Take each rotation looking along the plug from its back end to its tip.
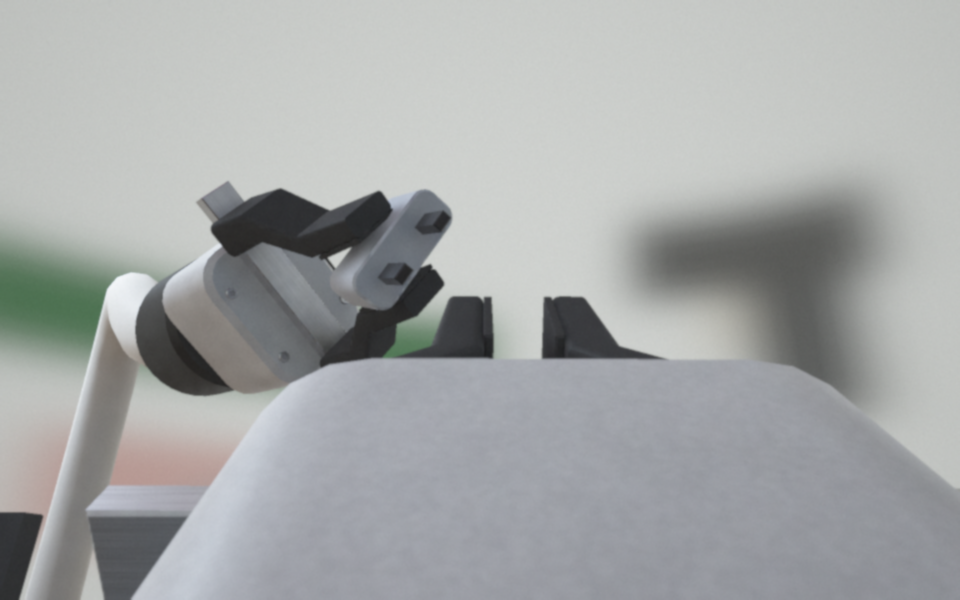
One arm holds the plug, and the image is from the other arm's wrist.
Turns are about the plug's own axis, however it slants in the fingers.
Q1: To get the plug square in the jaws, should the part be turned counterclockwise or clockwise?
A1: Counterclockwise
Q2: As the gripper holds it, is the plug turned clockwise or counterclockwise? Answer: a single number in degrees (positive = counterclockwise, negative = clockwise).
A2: -15.0
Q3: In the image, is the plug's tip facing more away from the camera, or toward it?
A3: Toward
